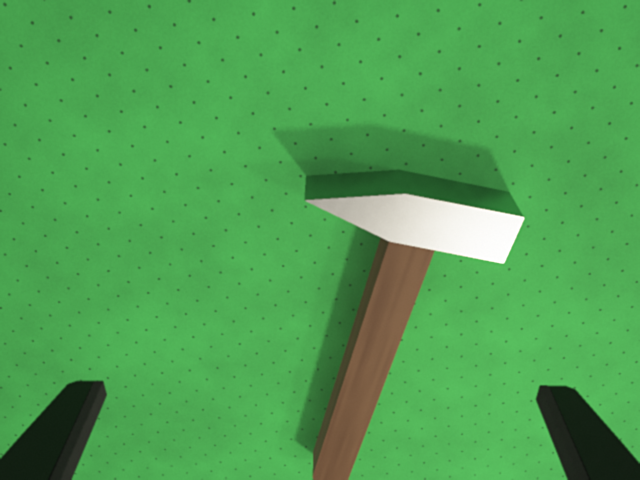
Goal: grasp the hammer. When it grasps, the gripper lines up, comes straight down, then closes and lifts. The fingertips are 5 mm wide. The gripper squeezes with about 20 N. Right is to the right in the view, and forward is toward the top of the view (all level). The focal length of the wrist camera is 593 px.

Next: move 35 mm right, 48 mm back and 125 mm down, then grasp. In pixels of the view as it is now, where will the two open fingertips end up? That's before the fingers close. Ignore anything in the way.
[294, 257] and [510, 260]

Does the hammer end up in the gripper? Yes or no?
Yes

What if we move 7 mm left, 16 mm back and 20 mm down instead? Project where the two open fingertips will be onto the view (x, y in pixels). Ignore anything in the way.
[117, 373] and [477, 377]
